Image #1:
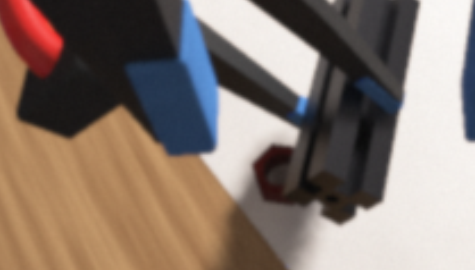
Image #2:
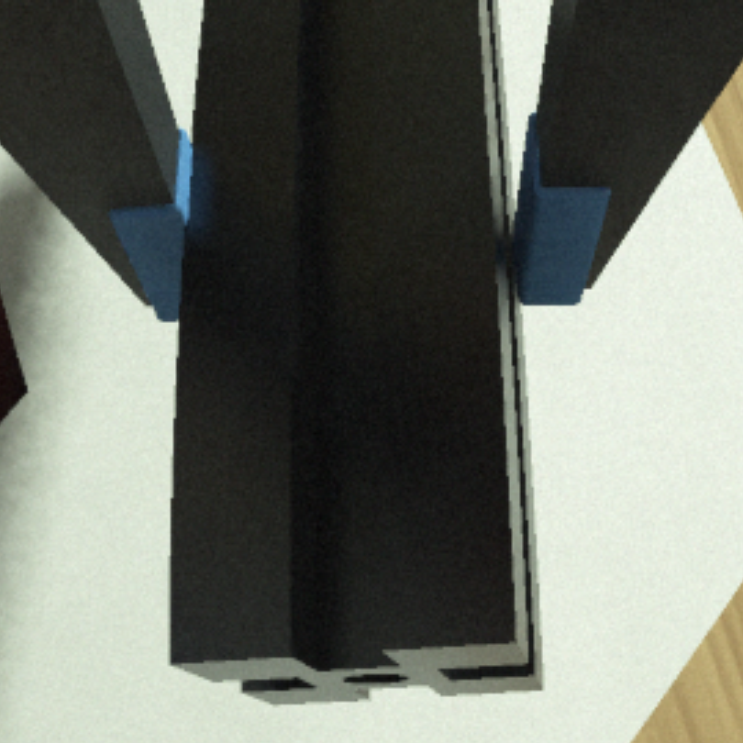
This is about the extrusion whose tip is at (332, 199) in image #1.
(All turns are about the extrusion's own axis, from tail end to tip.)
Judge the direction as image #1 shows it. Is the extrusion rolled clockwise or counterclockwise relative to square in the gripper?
Counterclockwise
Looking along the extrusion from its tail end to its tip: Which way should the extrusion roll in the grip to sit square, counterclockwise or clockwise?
Counterclockwise
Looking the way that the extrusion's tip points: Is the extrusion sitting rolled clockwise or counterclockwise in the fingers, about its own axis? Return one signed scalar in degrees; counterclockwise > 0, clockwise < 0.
-10
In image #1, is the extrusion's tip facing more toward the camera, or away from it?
Toward
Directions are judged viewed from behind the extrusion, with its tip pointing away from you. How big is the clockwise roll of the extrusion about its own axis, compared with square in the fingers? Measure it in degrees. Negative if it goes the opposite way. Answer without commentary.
10
